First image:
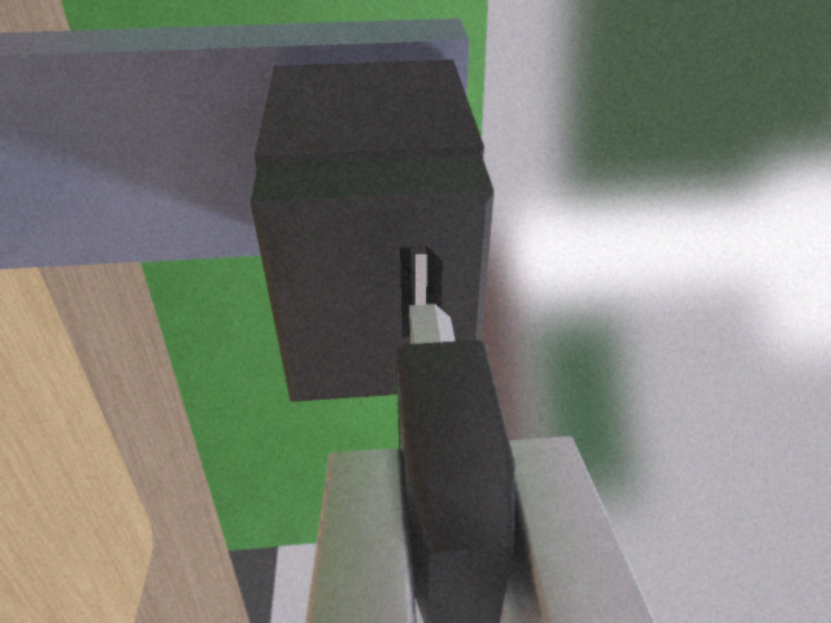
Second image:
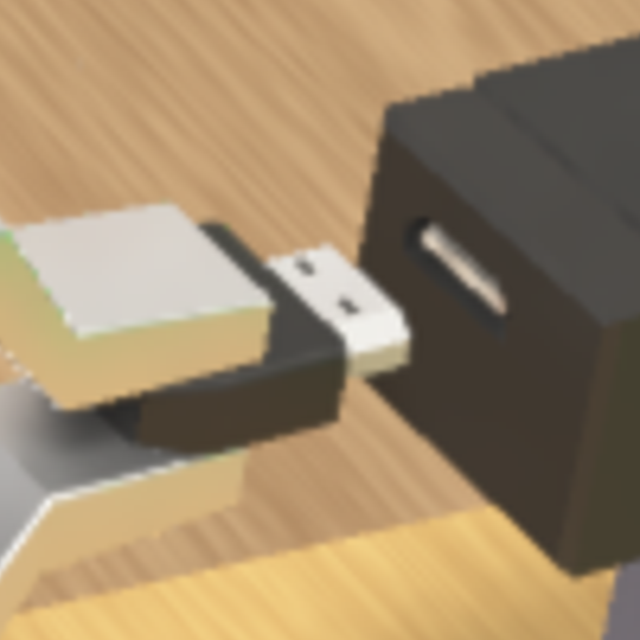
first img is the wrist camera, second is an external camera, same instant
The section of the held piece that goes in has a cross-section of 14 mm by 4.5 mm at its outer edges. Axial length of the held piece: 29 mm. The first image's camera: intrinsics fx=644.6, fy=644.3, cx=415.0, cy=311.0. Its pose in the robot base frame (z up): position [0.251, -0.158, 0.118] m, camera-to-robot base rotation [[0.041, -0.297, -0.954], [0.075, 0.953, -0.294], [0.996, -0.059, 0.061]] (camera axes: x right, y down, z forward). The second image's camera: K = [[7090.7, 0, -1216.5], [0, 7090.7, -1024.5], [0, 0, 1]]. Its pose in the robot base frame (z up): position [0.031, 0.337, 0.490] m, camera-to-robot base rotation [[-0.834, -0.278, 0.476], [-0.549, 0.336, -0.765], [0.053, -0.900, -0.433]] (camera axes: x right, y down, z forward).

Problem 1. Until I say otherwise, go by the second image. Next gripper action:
It's lined up and straight, so guide it straight in.
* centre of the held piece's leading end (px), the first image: [429, 348]
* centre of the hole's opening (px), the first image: [421, 293]
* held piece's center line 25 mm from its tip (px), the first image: [460, 551]
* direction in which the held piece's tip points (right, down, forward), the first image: [-0.09, -0.66, 0.75]
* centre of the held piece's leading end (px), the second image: [362, 297]
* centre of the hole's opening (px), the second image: [456, 273]
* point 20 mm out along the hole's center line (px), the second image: [269, 321]
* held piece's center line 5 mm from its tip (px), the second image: [315, 309]
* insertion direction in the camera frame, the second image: [0.91, -0.14, 0.40]
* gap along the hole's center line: 10 mm
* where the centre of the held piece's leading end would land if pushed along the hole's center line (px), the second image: [455, 272]
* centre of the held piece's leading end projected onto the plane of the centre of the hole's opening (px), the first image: [421, 293]
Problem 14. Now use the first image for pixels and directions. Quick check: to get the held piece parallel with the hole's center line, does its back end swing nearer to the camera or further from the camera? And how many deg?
0 deg
